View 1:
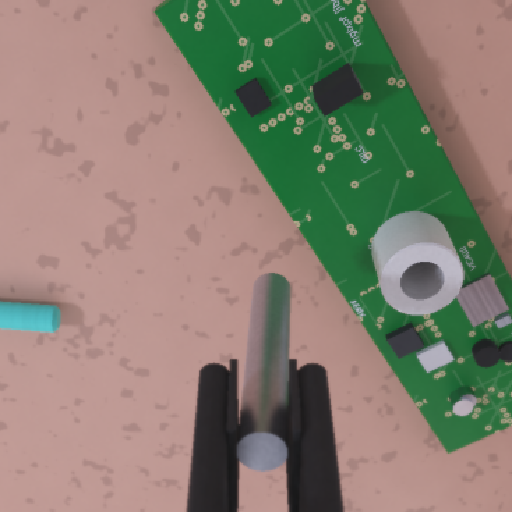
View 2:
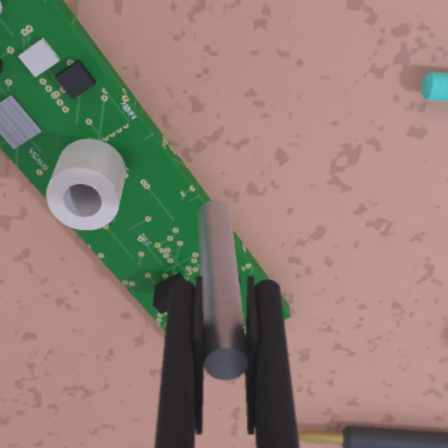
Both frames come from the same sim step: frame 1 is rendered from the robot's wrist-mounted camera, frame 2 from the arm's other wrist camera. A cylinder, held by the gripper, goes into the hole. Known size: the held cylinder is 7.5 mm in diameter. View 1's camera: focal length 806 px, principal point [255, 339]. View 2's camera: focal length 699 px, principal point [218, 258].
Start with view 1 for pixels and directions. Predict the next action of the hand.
Swing the cylinder's back end 3° right, pivoting on its tip. Move the cylinder 29.3 mm right and 7.6 mm to the far side. Then push it straight in.
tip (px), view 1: [271, 289]
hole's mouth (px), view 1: [422, 280]
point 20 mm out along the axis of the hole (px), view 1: [441, 335]
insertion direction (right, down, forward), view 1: [0.00, -0.55, 0.84]
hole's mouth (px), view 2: [82, 200]
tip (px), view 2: [214, 214]
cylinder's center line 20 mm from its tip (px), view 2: [218, 267]
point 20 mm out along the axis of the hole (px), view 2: [67, 250]
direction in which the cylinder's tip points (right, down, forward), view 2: [-0.05, -0.58, 0.81]
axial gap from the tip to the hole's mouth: 4.9 mm
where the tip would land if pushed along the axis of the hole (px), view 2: [214, 203]
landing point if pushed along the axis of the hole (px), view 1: [271, 277]
